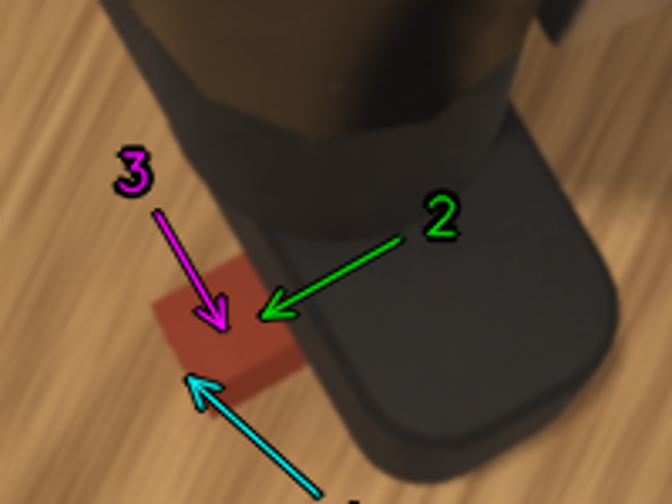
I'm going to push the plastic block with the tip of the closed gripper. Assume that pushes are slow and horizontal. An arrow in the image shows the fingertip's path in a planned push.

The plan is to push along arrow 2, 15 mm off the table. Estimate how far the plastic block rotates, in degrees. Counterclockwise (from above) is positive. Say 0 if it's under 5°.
0
